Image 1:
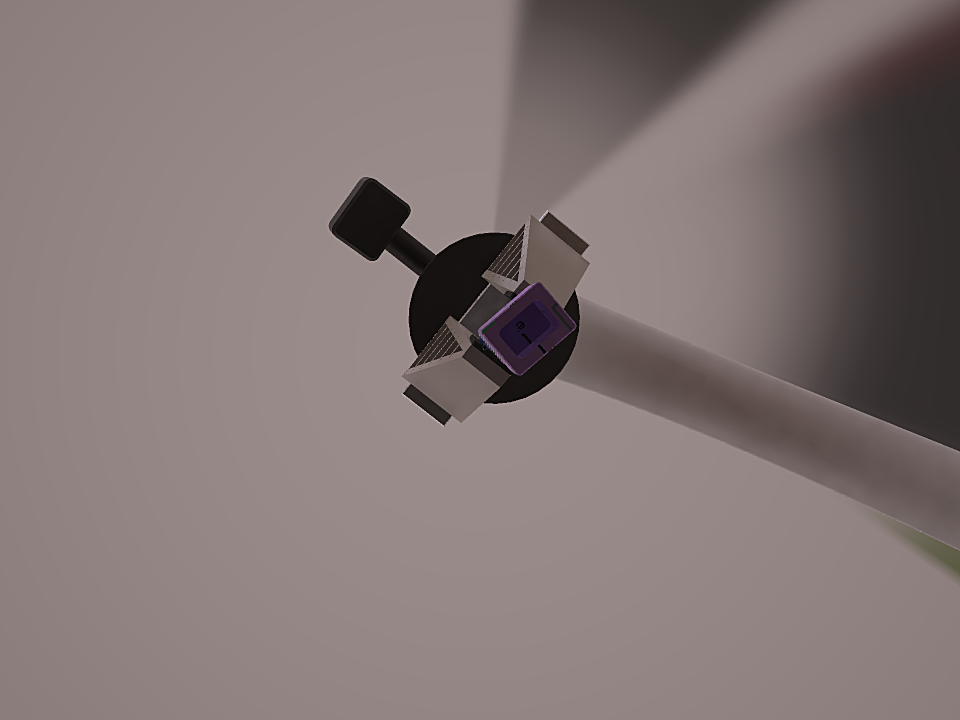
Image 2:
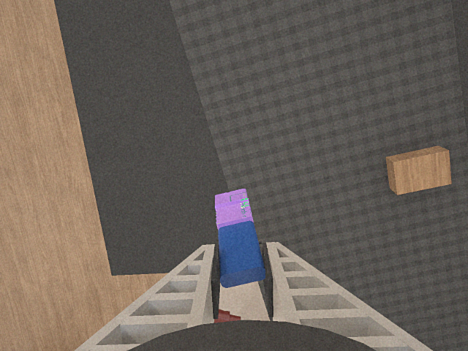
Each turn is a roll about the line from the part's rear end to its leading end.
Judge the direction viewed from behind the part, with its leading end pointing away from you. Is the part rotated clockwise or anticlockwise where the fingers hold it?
anticlockwise
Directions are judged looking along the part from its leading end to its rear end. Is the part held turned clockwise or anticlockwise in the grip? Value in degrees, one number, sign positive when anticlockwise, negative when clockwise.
-11
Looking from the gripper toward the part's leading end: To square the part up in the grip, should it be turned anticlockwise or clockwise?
clockwise
